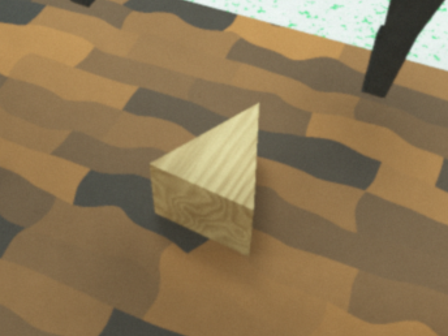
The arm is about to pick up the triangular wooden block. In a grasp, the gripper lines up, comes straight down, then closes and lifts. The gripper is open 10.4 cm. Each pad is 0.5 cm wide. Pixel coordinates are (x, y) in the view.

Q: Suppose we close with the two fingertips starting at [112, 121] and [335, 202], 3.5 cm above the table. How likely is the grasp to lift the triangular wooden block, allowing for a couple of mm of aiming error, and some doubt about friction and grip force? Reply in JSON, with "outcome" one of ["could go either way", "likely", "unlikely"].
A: {"outcome": "could go either way"}
